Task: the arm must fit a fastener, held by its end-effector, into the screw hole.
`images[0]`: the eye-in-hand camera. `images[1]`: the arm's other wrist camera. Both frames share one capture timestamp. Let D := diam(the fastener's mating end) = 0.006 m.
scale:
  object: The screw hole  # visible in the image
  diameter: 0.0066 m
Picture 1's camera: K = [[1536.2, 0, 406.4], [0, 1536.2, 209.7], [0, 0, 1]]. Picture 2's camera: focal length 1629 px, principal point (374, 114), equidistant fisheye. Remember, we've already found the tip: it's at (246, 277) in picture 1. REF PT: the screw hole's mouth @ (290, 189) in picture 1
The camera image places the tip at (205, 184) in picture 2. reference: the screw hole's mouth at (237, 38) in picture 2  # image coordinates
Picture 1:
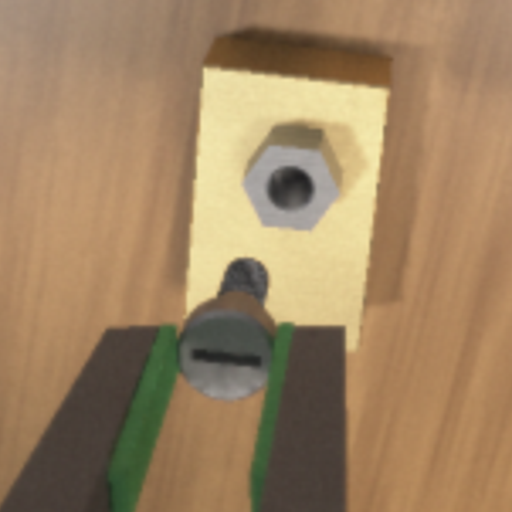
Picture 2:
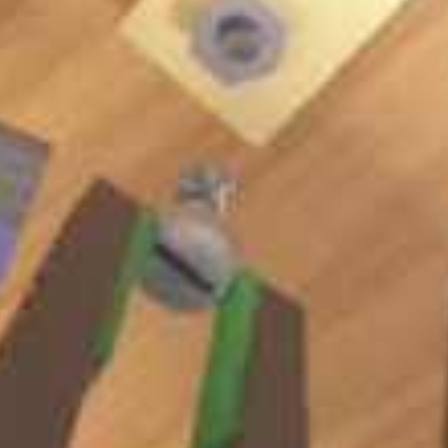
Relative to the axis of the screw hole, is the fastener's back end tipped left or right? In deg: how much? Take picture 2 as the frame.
0°
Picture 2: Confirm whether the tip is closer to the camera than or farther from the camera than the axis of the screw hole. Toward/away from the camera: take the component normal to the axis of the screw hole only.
Farther
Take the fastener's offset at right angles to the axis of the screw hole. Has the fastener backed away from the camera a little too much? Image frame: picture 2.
Yes
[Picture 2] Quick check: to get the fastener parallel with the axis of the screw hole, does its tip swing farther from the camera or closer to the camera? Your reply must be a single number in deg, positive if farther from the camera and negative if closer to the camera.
0
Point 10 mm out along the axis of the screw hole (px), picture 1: (285, 212)
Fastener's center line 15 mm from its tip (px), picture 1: (233, 328)
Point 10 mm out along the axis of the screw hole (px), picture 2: (231, 61)
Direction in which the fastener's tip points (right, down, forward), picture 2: [0.00, -0.35, 0.94]
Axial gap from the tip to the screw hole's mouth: 43 mm
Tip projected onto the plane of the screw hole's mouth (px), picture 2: (235, 67)
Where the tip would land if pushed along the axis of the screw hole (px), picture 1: (275, 166)
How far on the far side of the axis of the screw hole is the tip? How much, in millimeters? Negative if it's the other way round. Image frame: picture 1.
-3
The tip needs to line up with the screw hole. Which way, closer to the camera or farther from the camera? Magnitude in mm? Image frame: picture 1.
3 mm farther
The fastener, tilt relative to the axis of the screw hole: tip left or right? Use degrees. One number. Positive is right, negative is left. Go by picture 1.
0
